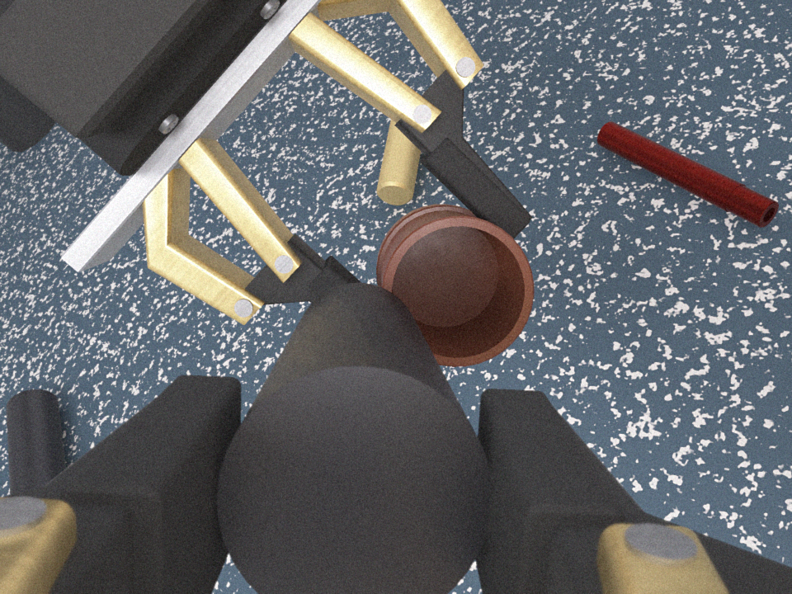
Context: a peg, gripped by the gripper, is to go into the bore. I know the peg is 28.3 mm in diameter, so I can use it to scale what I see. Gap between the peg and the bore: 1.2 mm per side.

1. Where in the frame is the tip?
[357, 343]
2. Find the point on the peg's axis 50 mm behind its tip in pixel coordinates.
[357, 399]
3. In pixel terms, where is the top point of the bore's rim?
[459, 226]
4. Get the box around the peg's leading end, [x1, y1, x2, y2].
[296, 282, 418, 403]
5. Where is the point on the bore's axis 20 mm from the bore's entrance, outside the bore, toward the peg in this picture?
[469, 307]
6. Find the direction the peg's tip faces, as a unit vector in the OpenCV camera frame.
[-0.05, -0.11, 0.99]
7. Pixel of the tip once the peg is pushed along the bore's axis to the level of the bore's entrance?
[357, 342]
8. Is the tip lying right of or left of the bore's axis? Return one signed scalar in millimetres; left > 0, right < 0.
+23.1
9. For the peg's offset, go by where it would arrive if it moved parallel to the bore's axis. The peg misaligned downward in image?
Yes
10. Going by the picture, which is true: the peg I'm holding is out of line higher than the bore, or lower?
lower
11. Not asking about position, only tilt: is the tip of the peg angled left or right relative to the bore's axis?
left
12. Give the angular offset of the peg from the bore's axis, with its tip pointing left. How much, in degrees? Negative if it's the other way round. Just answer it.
+2
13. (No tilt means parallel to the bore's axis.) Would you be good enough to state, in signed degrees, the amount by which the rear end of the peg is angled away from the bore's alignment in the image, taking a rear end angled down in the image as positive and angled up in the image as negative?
-2°
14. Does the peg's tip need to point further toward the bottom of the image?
No
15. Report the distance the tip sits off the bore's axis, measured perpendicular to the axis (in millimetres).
25.9 mm
